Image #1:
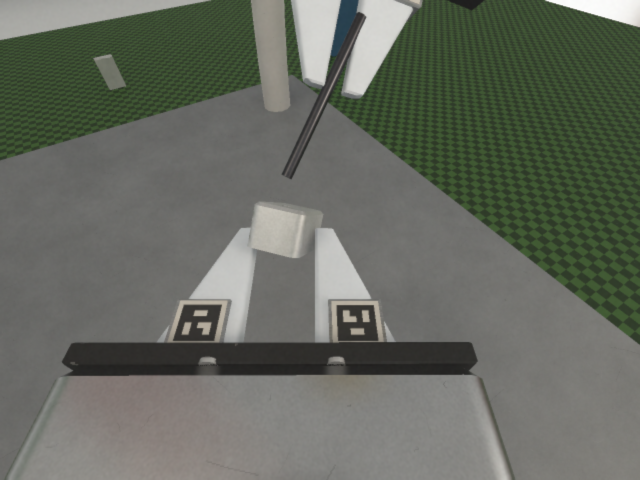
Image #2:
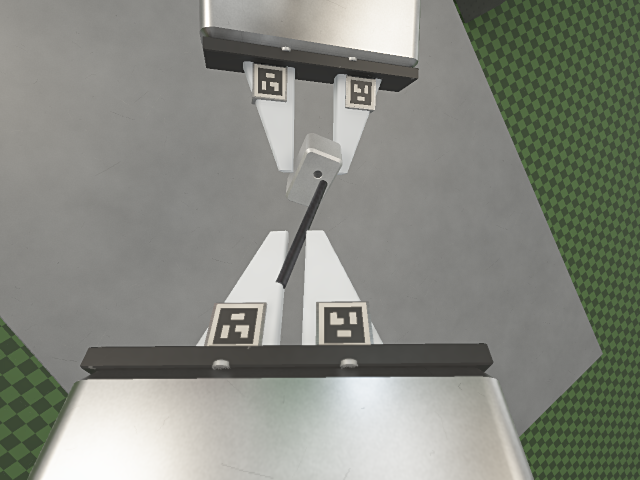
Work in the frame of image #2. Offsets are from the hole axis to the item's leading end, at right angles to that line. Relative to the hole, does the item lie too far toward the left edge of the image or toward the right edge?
It lies too far toward the right edge.
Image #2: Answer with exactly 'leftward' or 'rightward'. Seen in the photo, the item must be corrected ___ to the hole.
leftward
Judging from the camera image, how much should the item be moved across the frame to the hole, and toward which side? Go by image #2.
2.7 mm toward the left
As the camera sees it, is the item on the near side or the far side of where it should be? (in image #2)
the near side
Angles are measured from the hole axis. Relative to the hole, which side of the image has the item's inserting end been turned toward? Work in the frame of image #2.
Right
